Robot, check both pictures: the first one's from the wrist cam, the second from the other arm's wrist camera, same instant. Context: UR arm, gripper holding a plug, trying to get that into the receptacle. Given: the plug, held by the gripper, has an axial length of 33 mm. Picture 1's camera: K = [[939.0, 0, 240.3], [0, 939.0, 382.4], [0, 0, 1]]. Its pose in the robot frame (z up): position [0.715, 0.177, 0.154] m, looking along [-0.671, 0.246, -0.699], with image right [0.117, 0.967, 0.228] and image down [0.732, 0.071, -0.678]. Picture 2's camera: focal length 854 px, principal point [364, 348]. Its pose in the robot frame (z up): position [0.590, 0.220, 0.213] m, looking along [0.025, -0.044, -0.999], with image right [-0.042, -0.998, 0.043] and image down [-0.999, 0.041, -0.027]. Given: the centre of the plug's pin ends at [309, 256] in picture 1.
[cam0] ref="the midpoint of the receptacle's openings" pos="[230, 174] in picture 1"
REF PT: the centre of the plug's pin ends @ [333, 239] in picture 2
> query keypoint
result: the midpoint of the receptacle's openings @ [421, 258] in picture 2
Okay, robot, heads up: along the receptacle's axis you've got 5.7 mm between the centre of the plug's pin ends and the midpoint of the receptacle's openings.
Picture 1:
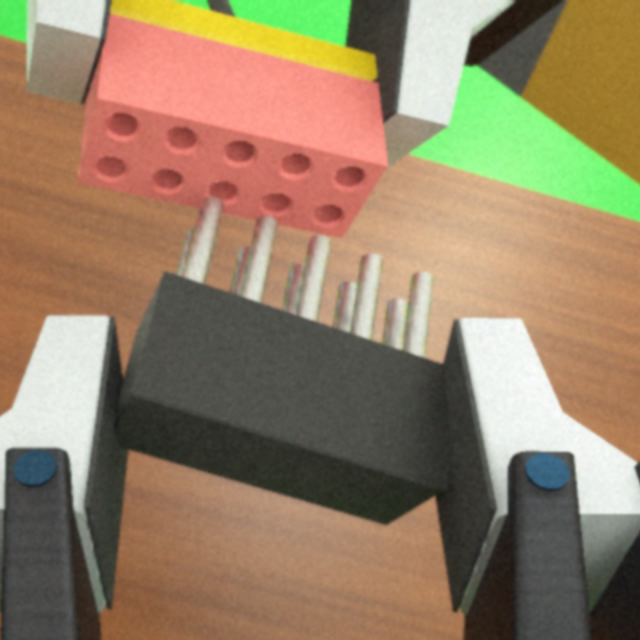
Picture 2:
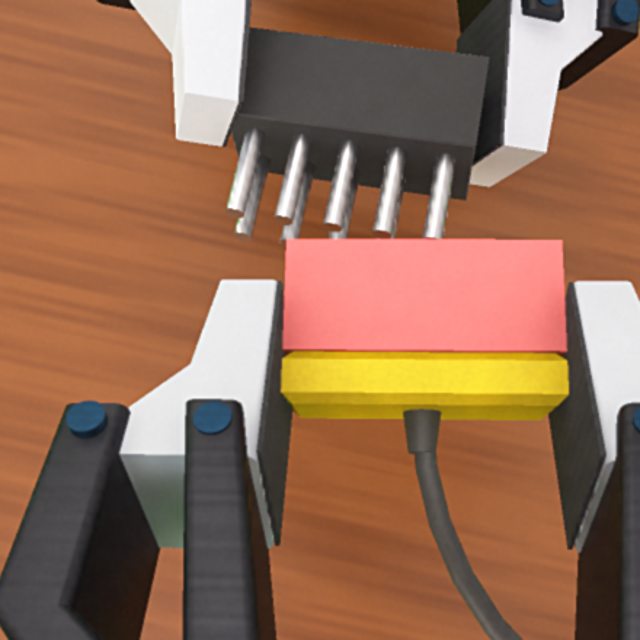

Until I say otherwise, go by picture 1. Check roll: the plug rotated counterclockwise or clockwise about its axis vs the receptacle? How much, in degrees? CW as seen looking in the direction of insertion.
1° clockwise
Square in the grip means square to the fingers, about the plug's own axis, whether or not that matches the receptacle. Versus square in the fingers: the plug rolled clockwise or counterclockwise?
clockwise
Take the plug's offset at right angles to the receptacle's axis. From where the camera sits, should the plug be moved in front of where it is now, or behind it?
in front
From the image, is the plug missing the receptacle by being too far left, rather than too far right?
No
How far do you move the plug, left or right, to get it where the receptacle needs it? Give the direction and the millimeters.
10.8 mm left
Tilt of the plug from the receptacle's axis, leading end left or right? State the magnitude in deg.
11° right
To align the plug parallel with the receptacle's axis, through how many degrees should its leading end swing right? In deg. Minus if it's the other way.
-11
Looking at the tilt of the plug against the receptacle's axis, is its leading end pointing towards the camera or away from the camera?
towards
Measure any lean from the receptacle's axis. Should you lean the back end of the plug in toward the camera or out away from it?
toward
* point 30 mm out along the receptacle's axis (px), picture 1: [230, 357]
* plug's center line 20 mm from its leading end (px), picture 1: [287, 376]
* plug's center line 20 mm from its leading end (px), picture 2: [355, 136]
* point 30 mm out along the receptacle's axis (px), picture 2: [420, 83]
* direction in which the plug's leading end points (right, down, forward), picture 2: [-0.17, 0.92, -0.34]
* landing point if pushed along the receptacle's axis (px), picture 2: [333, 272]
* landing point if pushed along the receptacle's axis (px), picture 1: [308, 226]
